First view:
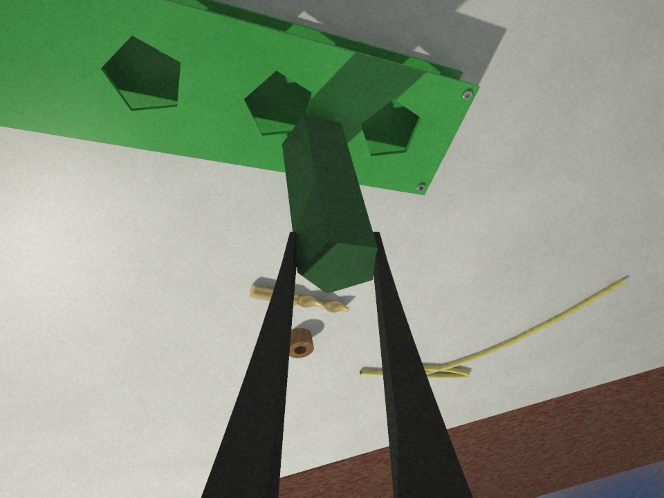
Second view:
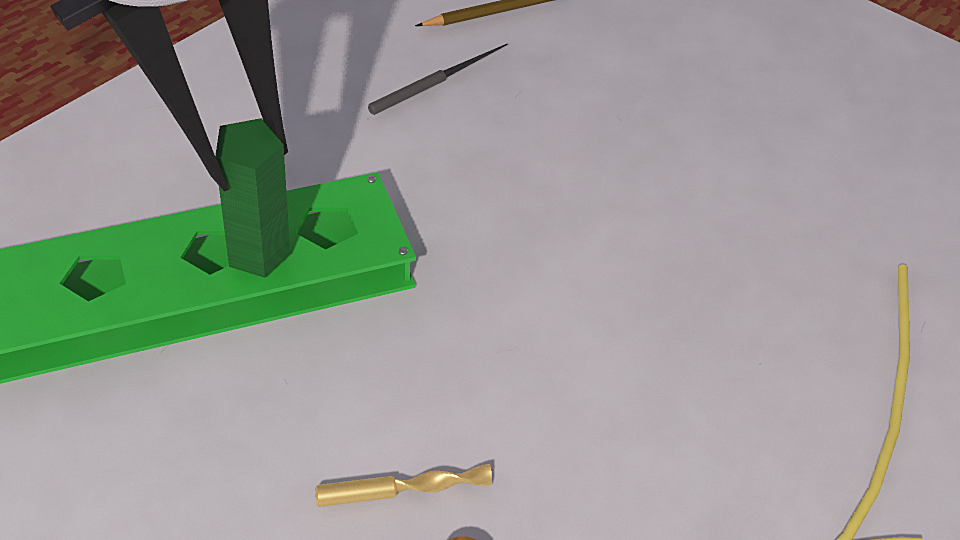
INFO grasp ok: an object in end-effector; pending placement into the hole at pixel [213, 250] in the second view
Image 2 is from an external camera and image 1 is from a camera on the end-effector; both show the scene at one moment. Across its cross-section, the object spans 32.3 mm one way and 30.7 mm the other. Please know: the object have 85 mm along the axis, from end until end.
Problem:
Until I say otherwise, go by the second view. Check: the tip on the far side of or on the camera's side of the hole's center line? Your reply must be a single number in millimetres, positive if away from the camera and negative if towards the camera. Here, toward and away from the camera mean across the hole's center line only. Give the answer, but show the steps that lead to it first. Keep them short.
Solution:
The second view: tip at [257, 252], hole at [213, 250]
The first view: tip at [314, 141], hole at [279, 107]
Let g be the gap along the axis, d the offset away from the second view's camera, and s the offset to the right in the second view
s ≈ 22.3 mm
In the second view it looks -4.3 mm out along the axis: 0.7 g + 0.71 d - 0.02 s = -4.3
In the first view it looks 20.5 mm out along the axis: 0.4 g - 0.77 d + 0.5 s = 20.5
Solving: g = 4.5 mm, d = -9.8 mm
Answer: -9.8
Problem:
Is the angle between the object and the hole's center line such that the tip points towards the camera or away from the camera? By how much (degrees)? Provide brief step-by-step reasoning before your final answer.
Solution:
If it were straight, the object would be seen about 44° from end-on
It's seen about 37° from end-on
Its tail end leans 44 - 37 = 7° towards the camera, so its tip points away from the camera
Answer: away, 7°
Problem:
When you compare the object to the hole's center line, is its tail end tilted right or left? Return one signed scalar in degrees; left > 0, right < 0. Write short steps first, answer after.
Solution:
Tip at [257, 252]
50 mm back along its center line: [251, 191]
If it were straight, that would be at [249, 182]
The difference has a component of 0.8 px right
At about 2.06 px/mm, that's 0.8 / 2.06 = 0.4 mm
Its tail end leans asin(0.4 / 50) = 0° that way
Answer: 0
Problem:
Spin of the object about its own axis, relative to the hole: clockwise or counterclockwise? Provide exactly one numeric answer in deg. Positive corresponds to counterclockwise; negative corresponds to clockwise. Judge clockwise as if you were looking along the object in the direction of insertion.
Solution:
17
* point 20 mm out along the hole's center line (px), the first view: [284, 125]
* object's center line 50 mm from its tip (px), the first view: [328, 206]
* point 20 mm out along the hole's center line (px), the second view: [209, 223]
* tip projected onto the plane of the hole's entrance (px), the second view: [258, 258]
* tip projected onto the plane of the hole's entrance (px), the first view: [313, 137]
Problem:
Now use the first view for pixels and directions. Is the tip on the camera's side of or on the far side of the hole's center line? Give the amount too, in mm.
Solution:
far side, 21.3 mm
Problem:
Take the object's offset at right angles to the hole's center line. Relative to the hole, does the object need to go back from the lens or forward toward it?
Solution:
Forward toward the lens, 21.3 mm.
